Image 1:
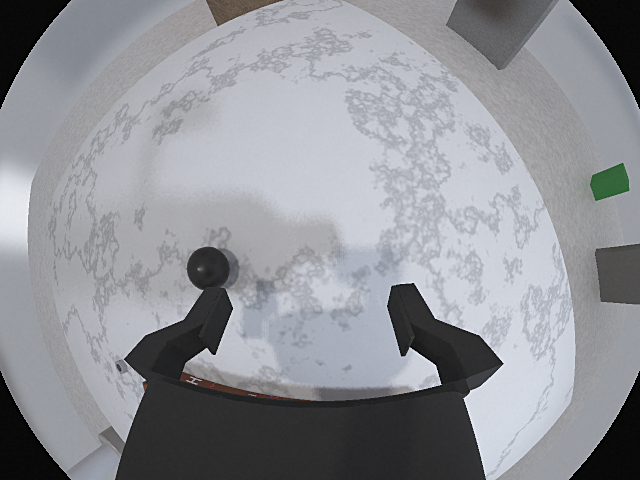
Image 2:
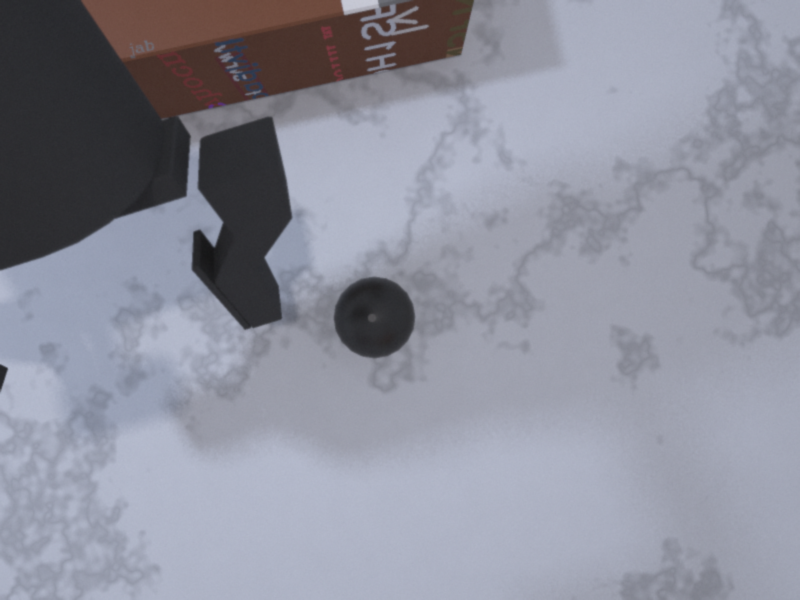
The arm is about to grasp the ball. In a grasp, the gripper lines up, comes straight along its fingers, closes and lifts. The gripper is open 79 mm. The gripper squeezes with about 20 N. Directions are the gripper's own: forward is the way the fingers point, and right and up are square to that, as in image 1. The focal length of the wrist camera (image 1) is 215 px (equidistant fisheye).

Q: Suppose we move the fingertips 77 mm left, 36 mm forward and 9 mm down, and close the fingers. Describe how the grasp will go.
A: It's held firmly, and lifts cleanly.
